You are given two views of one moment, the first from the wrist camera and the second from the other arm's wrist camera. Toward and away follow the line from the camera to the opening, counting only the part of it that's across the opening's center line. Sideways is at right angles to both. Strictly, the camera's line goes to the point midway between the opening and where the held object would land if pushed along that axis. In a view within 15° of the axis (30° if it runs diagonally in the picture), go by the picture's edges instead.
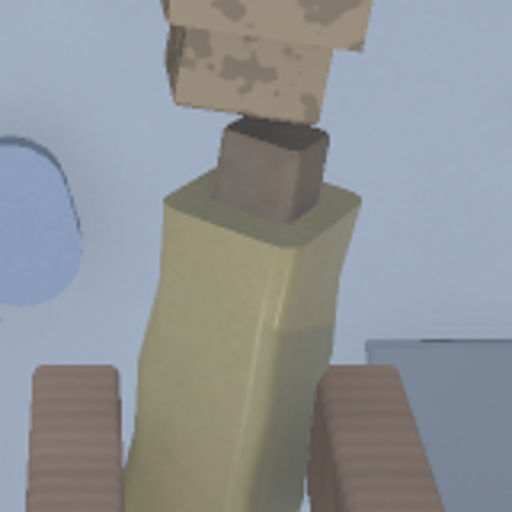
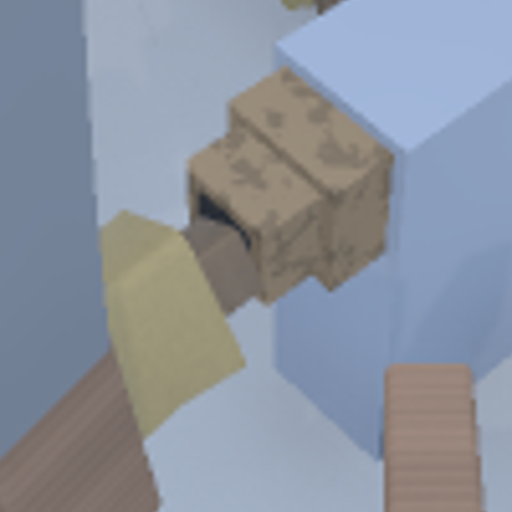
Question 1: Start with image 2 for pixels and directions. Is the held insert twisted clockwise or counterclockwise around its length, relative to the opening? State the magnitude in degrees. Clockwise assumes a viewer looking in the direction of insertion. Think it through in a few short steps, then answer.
Across its tip, its midline runs from (217, 221) to (247, 283)
Matched to the opening, that would run from (230, 229) to (233, 274)
So it's rolled about 32° counterclockwise
Answer: 32° counterclockwise
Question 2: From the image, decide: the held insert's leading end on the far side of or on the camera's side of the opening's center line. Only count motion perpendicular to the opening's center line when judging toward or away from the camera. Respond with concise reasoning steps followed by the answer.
Image 2: tip at (232, 252), opening at (224, 236)
Image 1: tip at (277, 130), opening at (237, 94)
Let g be the gap along the axis, d the offset away from image 2's camera, and s the offset downward in image 2
s ≈ 1.9 mm
In image 2 it looks 0.3 mm out along the axis: 0.92 g + 0.38 d = 0.3
In image 1 it looks 4.1 mm across the axis (right is positive): -0.65 d + 0.76 s = 4.1
Solving: g = 2.0 mm, d = -4.1 mm
Answer: camera's side
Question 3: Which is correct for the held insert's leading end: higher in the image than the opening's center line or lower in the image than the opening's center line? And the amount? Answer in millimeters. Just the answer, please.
1.9 mm lower
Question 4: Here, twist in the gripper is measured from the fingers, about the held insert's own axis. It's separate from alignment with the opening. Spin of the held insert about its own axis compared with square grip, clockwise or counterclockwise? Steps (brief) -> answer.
Across its tip, its midline runs from (217, 221) to (247, 283)
Square in the fingers, that would run from (230, 229) to (234, 275)
So it's rolled about 31° counterclockwise
Answer: counterclockwise
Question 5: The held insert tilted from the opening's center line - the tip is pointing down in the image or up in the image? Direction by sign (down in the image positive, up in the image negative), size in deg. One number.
-2
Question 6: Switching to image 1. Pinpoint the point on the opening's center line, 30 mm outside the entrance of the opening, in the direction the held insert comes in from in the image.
(181, 394)
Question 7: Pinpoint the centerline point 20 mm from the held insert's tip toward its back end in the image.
(241, 333)
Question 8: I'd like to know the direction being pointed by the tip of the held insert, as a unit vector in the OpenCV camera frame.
[0.14, -0.96, -0.25]
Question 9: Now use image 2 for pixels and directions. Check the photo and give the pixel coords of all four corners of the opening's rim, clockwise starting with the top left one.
(196, 185), (251, 235), (251, 285), (198, 236)
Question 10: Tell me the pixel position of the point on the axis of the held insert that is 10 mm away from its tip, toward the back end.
(156, 307)
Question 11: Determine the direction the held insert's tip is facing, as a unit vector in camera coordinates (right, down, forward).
[0.71, -0.47, 0.53]
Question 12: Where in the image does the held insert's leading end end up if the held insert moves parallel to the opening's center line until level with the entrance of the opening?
(247, 242)
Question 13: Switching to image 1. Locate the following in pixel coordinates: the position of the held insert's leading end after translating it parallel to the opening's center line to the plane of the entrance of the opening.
(281, 109)
